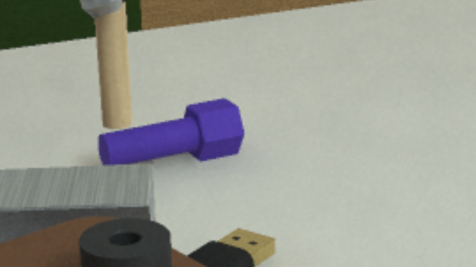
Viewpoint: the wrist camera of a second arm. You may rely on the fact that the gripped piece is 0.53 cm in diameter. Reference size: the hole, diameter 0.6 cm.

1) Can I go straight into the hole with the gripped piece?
Yes. It's lined up and straight, so slide it straight in.
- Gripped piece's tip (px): (117, 123)
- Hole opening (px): (124, 237)
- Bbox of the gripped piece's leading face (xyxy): [102, 118, 132, 129]
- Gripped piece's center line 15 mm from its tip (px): (111, 38)
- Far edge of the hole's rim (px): (124, 230)
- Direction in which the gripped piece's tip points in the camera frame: [0.07, 0.84, 0.53]
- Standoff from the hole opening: 22.2 mm
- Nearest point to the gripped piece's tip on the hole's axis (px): (117, 123)
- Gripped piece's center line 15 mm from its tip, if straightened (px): (111, 38)
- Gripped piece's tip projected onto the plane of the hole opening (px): (124, 237)
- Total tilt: 0 degrees
